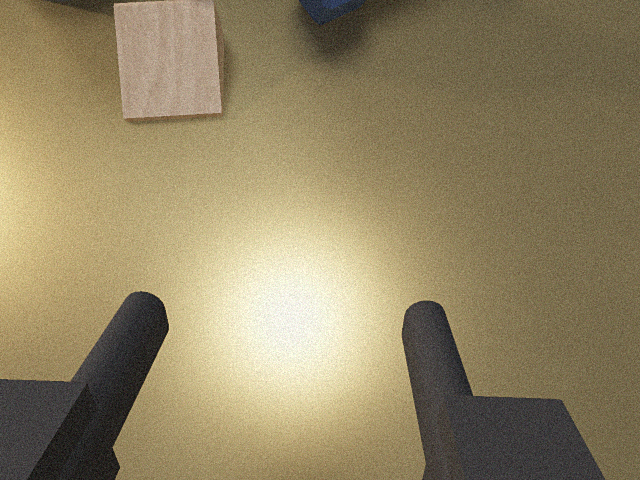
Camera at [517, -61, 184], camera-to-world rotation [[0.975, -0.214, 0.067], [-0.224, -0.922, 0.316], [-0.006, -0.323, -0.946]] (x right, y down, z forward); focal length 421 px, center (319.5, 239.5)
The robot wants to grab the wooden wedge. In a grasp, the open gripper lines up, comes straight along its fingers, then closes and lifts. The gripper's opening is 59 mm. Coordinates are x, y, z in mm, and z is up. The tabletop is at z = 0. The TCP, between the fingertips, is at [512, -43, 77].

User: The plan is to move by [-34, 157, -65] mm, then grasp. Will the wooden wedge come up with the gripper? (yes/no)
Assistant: yes
